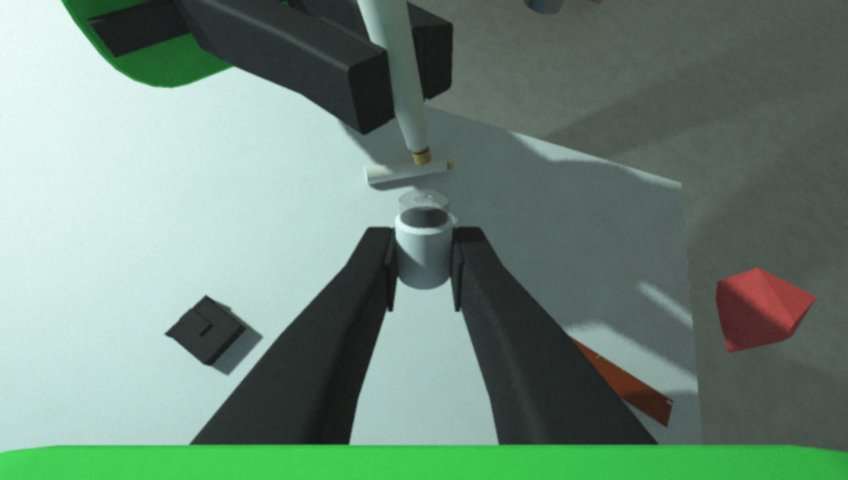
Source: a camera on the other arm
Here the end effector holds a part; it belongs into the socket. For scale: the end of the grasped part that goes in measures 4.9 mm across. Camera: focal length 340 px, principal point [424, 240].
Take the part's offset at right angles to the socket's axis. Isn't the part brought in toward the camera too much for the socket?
Yes

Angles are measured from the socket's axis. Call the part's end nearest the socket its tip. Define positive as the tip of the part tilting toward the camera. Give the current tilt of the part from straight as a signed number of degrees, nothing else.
-10

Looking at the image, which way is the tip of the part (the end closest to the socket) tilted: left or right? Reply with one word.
right

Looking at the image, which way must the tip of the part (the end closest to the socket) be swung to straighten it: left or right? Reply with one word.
left
